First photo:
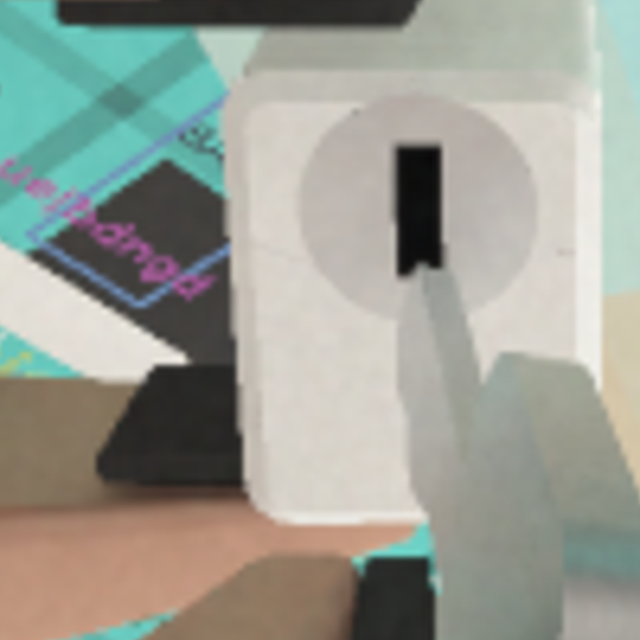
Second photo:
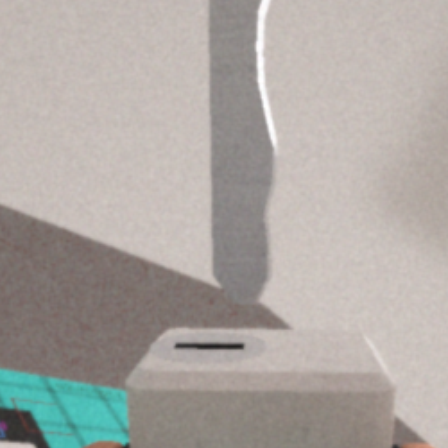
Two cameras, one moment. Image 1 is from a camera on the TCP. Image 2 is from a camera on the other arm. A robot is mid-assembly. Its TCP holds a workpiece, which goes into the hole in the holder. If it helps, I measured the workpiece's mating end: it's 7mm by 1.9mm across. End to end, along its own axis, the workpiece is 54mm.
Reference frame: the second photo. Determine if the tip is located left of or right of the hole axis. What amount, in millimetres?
4 mm right

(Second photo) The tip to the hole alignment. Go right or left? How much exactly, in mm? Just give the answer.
4 mm left

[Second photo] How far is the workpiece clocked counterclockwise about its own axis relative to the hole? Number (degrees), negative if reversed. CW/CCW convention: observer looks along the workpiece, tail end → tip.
-12.6

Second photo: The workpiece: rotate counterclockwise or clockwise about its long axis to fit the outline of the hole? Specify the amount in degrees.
12.6 deg counterclockwise

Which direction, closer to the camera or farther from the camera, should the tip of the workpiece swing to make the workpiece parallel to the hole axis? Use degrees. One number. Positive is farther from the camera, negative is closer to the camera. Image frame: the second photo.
7.6

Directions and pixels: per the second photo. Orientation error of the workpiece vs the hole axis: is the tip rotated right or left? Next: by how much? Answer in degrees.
0.3 deg left
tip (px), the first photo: (418, 312)
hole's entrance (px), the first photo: (418, 210)
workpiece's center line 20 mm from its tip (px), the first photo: (451, 465)
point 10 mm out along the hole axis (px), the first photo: (406, 271)
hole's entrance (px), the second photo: (209, 346)
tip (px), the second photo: (246, 303)
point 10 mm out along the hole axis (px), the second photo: (207, 254)
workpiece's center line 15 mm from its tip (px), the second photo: (245, 158)
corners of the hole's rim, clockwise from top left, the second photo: (176, 343), (244, 343), (243, 349), (172, 349)
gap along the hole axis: 5 mm
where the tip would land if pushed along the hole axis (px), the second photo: (246, 346)
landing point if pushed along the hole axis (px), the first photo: (424, 281)

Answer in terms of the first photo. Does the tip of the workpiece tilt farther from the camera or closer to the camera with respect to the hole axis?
farther

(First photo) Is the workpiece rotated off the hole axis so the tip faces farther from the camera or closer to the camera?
farther
